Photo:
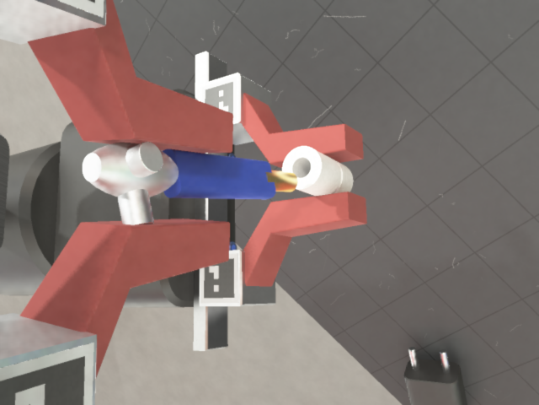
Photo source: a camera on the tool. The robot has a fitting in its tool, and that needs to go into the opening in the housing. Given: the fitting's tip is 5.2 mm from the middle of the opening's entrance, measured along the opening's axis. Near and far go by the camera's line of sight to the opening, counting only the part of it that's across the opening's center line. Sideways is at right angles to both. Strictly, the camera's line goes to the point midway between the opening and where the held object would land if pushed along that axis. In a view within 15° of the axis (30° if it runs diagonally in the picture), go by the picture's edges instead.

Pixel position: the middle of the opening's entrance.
[301, 167]
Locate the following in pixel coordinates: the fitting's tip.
[290, 182]
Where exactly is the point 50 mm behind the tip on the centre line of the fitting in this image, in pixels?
[157, 172]
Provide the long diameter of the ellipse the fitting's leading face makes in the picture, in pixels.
17 px
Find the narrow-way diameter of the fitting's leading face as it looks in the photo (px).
15 px
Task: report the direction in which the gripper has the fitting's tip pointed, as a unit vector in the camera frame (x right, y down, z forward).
[0.54, 0.01, 0.84]
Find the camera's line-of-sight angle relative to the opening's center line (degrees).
30°
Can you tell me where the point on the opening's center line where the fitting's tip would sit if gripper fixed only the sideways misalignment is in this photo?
[292, 163]
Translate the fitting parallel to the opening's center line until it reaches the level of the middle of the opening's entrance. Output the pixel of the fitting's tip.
[299, 185]
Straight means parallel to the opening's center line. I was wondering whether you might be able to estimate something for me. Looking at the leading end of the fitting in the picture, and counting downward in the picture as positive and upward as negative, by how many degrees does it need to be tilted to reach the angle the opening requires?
+8°
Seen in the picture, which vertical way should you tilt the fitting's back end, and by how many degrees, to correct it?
Up, 8°
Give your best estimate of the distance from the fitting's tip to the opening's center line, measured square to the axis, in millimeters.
5.0 mm
